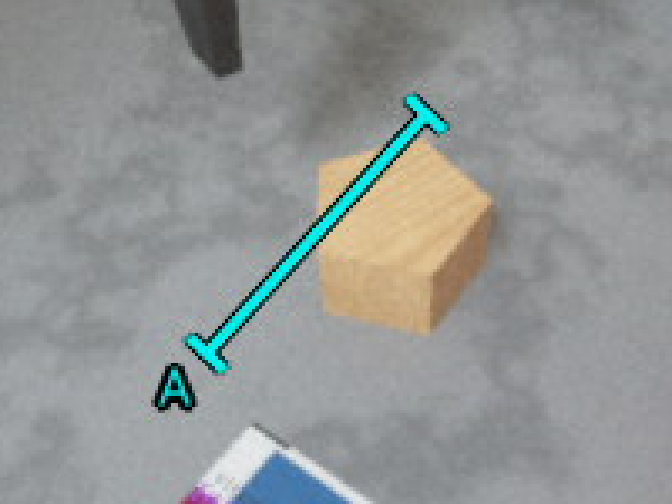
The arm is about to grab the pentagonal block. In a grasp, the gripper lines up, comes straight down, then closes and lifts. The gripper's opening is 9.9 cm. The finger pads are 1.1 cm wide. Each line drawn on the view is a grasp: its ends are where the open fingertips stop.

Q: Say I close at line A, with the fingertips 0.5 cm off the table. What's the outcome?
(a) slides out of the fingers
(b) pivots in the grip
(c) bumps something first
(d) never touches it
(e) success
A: a
